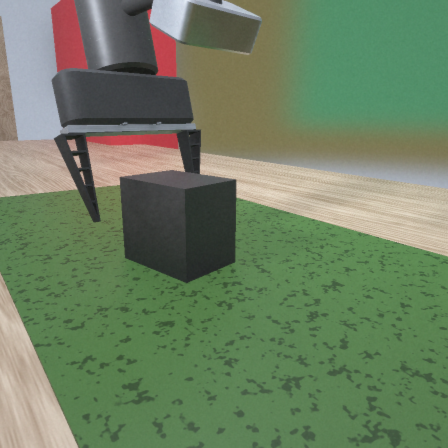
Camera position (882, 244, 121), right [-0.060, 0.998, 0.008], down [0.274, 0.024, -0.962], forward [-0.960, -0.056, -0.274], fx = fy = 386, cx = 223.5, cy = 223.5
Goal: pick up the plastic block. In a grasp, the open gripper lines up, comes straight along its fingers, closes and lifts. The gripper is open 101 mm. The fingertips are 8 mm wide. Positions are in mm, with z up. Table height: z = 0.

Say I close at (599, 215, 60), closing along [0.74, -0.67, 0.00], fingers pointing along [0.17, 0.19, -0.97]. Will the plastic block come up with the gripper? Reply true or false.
true
